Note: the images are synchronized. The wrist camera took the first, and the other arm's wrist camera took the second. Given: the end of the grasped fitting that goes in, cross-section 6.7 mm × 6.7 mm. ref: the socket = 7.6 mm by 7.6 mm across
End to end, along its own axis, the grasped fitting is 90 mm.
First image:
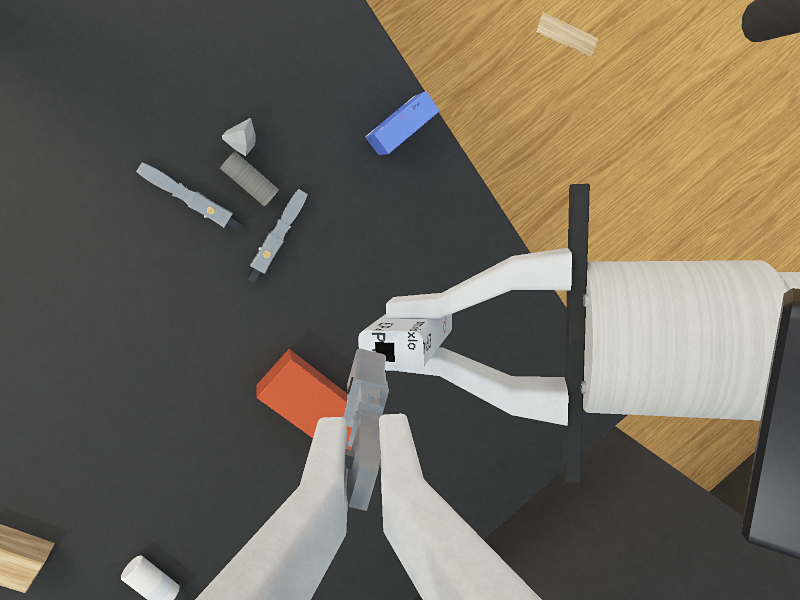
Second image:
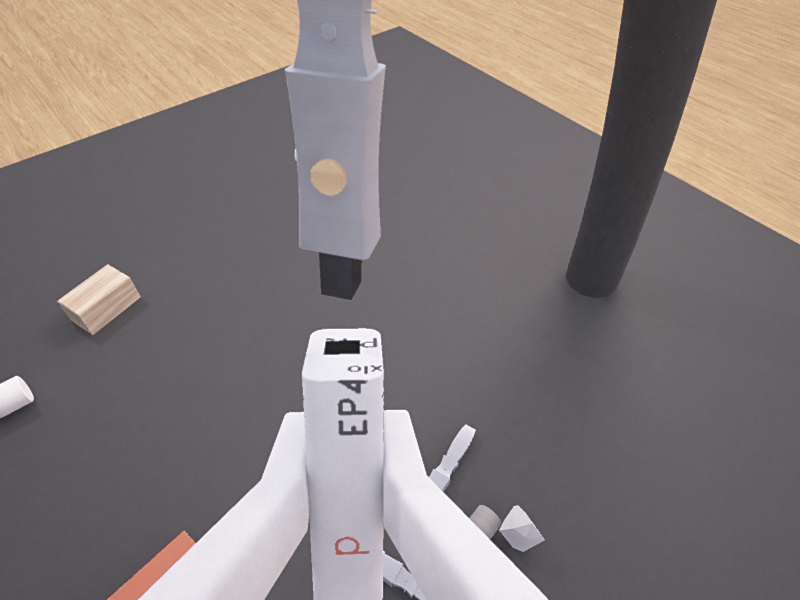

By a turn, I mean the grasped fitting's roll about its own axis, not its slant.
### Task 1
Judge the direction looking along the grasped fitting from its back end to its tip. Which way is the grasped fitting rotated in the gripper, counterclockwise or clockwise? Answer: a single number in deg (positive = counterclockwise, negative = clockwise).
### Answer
-17.4
